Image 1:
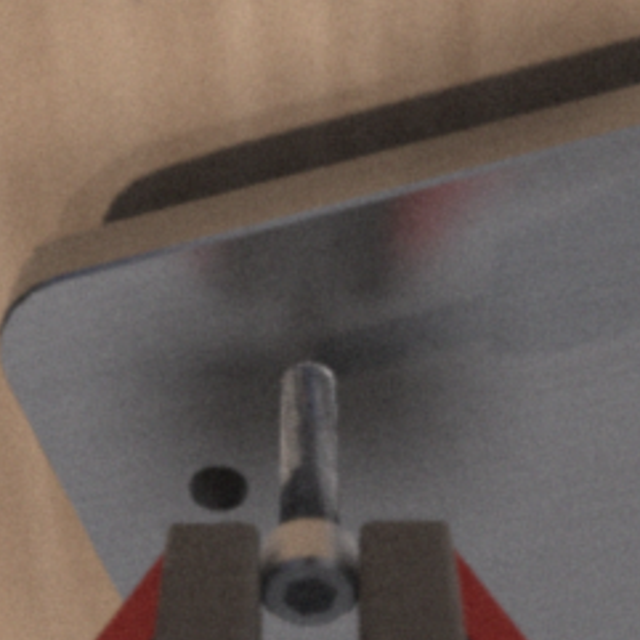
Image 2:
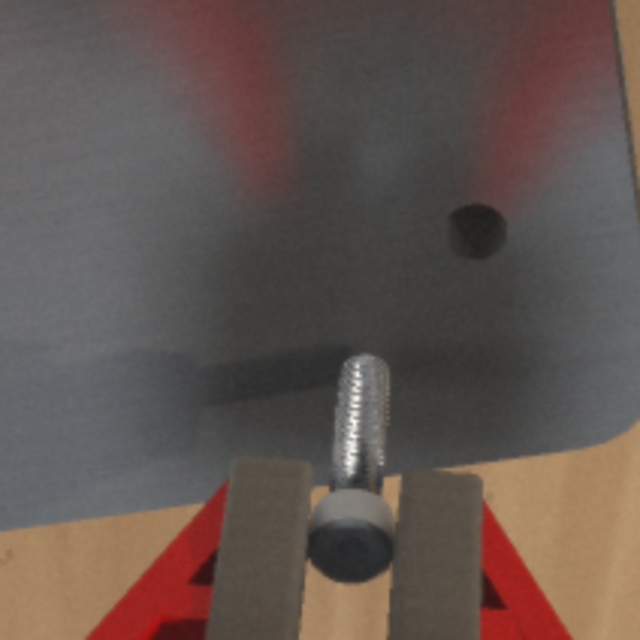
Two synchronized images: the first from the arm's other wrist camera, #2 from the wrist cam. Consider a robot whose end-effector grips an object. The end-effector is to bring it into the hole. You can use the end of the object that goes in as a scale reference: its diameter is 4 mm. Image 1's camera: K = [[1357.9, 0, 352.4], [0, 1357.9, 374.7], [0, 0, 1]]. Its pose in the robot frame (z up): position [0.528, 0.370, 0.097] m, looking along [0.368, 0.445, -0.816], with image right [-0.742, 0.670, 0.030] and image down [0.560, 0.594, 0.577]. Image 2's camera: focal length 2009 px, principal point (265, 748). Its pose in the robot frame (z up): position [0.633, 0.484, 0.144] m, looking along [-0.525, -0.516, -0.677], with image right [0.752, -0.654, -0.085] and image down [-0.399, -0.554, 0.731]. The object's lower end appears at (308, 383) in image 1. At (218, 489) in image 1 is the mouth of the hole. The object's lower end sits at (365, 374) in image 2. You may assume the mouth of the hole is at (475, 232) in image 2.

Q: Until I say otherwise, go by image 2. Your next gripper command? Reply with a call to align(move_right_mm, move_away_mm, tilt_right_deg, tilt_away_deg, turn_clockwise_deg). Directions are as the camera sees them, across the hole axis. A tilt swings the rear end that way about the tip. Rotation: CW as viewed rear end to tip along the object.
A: align(7.8, -11.8, 0, 1, 0)
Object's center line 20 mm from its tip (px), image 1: (309, 574)
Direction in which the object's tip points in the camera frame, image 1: [-0.03, -0.60, 0.80]
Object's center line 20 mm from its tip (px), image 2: (351, 538)
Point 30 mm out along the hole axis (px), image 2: (469, 490)
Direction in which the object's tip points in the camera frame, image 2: [0.08, -0.72, 0.69]
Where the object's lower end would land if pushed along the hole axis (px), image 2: (366, 357)
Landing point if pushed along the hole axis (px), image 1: (308, 365)
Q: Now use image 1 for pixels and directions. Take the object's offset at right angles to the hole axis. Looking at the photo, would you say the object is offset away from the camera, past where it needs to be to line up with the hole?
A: No
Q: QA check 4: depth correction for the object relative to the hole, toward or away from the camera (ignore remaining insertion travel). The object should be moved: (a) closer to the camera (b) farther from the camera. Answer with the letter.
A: b
